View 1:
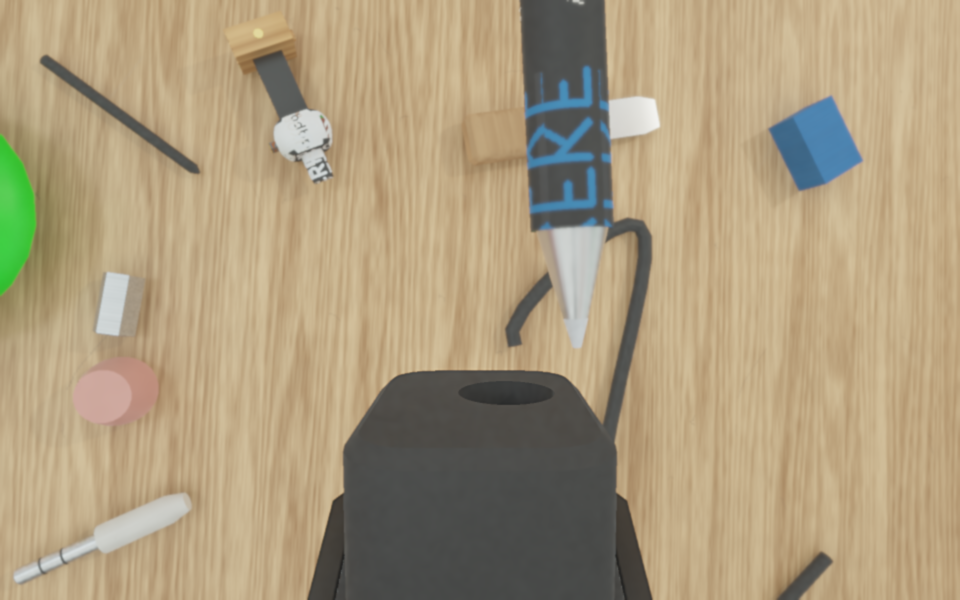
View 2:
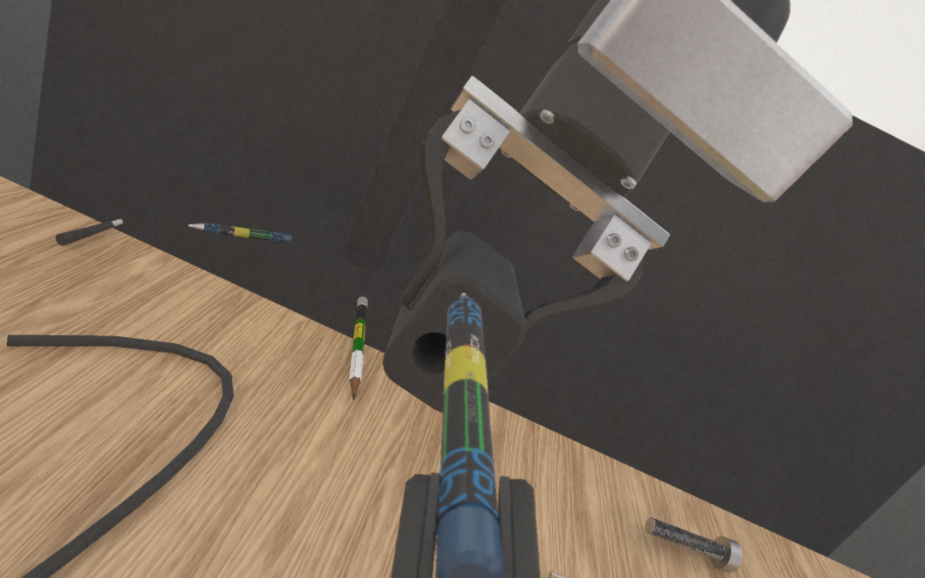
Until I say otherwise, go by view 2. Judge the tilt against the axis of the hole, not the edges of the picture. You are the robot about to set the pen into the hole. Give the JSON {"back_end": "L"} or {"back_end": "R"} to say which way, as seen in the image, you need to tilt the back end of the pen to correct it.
{"back_end": "L"}
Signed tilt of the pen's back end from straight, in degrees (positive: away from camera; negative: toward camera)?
+3.0°
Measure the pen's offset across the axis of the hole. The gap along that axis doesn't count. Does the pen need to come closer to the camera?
No.
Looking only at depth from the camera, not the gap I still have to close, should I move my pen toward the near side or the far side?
Toward the far side.
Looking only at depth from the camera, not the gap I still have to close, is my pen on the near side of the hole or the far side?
It's on the near side.
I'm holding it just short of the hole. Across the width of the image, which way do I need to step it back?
To the left.
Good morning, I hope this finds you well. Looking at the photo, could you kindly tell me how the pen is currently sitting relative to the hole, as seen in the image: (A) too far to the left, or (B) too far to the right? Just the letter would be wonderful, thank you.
B
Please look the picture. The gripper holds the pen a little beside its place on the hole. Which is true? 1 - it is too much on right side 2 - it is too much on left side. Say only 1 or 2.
1
